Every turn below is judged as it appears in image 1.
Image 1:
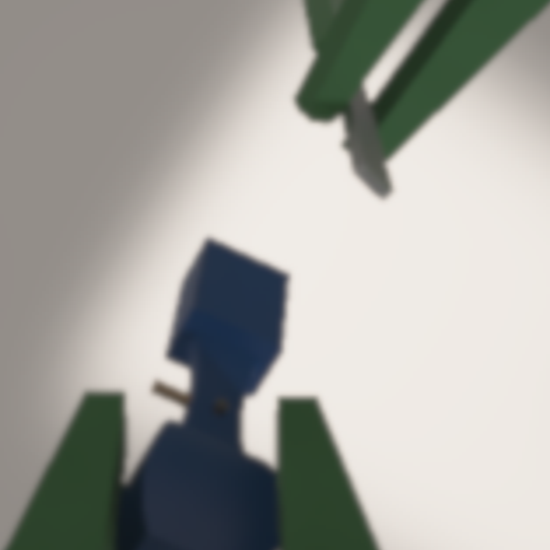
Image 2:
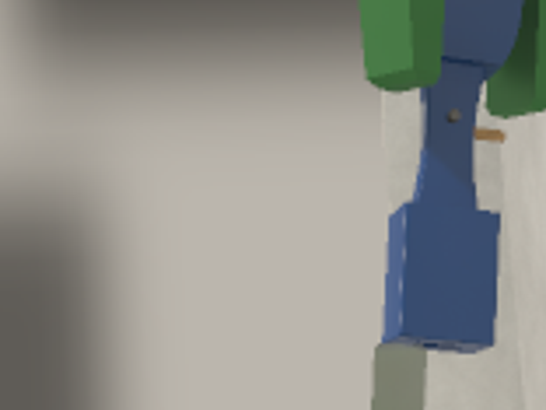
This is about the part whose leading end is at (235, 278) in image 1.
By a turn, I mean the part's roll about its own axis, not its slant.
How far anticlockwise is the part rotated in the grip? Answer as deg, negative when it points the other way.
-25
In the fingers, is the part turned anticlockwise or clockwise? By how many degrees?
clockwise, 25°
